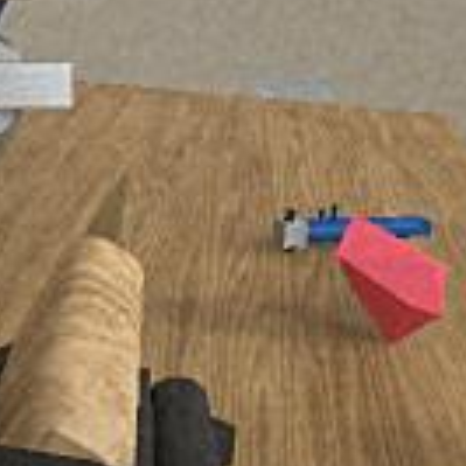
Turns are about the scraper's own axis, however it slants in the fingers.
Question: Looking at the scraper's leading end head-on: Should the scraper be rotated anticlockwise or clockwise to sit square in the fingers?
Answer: clockwise
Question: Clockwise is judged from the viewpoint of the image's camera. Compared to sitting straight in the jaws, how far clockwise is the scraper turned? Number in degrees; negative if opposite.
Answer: +27
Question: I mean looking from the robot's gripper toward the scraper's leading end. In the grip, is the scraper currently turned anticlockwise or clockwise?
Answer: clockwise
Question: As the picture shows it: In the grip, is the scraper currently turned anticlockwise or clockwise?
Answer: clockwise
